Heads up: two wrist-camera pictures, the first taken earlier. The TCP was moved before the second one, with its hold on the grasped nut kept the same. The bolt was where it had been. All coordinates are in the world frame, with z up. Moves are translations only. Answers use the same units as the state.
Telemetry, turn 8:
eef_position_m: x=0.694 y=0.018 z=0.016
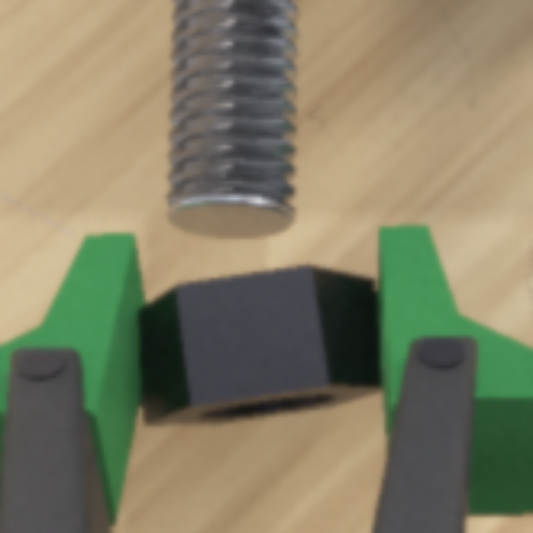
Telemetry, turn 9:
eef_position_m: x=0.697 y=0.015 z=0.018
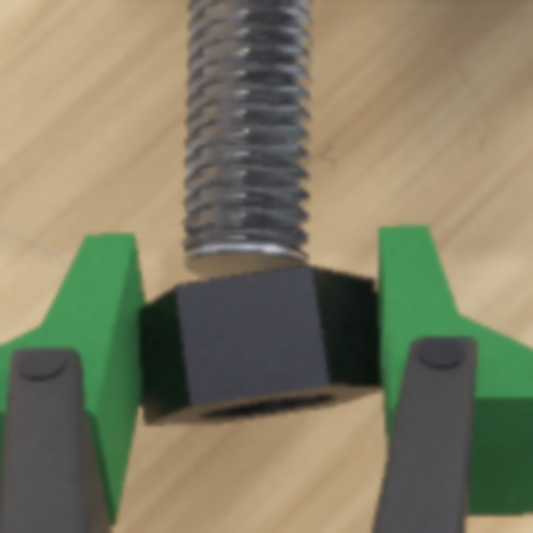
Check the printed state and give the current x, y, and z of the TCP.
x=0.697 y=0.015 z=0.018
